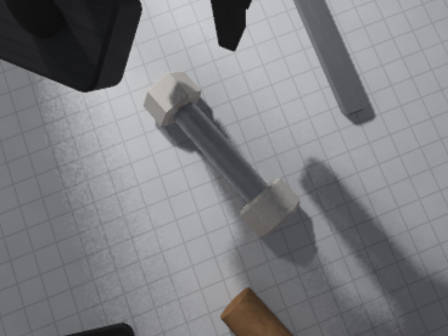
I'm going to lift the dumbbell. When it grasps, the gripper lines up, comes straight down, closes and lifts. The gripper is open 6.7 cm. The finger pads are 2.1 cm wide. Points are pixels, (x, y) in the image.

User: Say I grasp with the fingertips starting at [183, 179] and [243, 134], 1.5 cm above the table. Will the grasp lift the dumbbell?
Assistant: Yes
